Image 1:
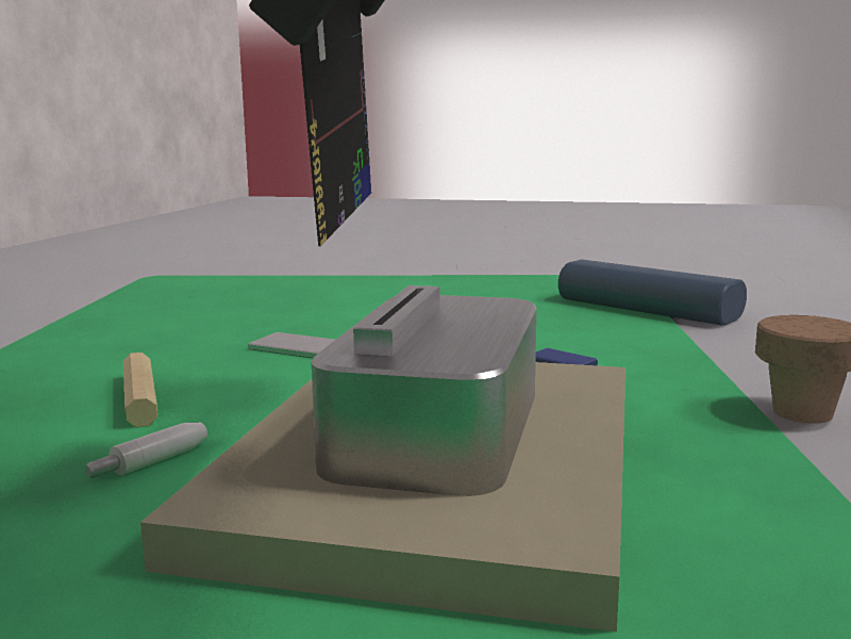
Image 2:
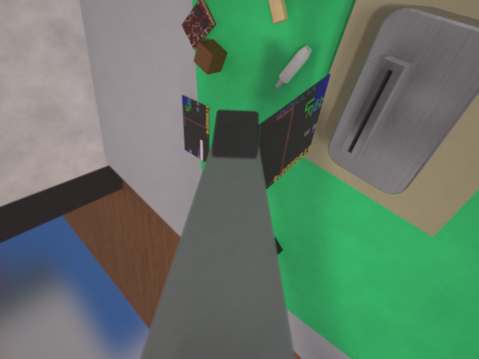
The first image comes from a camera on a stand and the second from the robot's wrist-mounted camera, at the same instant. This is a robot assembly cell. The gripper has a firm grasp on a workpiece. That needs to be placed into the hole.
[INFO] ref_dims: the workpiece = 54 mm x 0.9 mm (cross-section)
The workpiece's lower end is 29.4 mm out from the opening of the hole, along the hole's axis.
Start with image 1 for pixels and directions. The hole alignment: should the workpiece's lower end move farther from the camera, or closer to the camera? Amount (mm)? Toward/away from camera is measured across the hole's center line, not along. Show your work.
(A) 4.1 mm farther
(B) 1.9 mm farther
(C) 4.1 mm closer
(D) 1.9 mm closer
Image 1: tip at (347, 218), hole at (401, 304)
Image 2: tip at (318, 116), hole at (367, 115)
Let g be the gap along the axis, d the offset away from image 1's camera, and s the offset to the right in image 1
s ≈ -17.4 mm
In image 1 it looks 29.5 mm out along the axis: 0.97 g + 0.22 d + 0.01 s = 29.5
In image 2 it looks -14.7 mm across the axis (down is positive): -0.74 d + 0.67 s = -14.7
Solving: g = 29.7 mm, d = 4.1 mm
Answer: C
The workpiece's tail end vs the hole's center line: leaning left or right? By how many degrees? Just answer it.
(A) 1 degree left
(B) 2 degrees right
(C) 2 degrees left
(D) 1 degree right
C
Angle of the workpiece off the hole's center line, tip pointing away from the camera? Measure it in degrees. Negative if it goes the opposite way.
+12
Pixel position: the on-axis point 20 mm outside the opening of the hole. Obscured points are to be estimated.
(399, 246)
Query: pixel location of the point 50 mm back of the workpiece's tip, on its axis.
(335, 64)
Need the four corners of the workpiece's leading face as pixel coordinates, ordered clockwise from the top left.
(368, 194), (370, 194), (322, 245), (319, 245)
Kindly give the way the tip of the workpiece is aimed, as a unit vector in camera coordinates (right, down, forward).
[0.03, 0.90, 0.43]
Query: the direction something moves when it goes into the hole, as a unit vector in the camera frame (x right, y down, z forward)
[0.01, 0.97, 0.24]
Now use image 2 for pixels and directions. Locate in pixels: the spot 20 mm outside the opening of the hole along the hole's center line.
(353, 124)
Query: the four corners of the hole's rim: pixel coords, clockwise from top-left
(388, 69), (393, 71), (351, 153), (347, 151)
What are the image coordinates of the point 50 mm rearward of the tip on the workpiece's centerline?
(263, 162)
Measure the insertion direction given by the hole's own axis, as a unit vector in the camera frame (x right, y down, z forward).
[0.68, -0.40, 0.62]
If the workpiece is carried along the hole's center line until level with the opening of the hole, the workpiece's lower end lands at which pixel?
(341, 104)
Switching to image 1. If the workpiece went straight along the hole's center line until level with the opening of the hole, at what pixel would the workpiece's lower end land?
(350, 303)
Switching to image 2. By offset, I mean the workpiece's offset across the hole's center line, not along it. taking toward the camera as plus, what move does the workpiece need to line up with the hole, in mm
+11.3 mm
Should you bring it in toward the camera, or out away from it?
In toward the camera
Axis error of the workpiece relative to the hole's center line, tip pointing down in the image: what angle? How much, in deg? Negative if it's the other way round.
-8
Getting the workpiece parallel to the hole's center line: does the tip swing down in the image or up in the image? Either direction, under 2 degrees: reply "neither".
Down
